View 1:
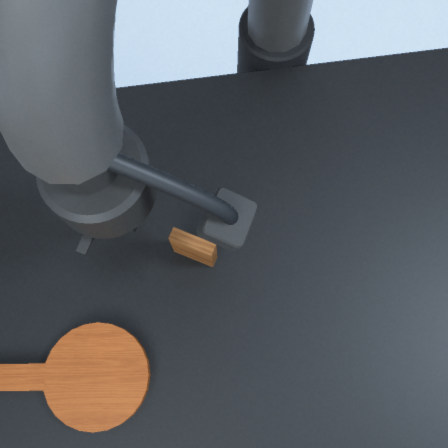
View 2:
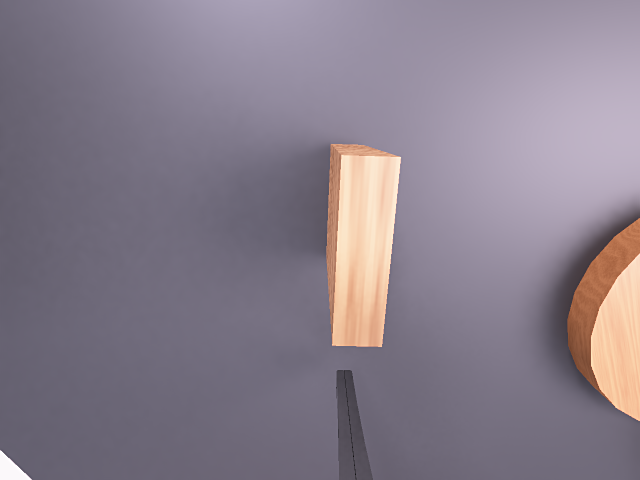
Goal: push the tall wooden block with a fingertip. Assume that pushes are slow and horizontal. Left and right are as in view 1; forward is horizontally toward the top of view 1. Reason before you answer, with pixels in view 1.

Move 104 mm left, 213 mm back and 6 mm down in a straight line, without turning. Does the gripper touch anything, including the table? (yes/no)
Path of the gripper's tip: (132, 229) to (18, 440)
Height above the table: 13 mm to 8 mm
After 108 mm, a finger hits the paddle at (84, 324).
Answer: yes
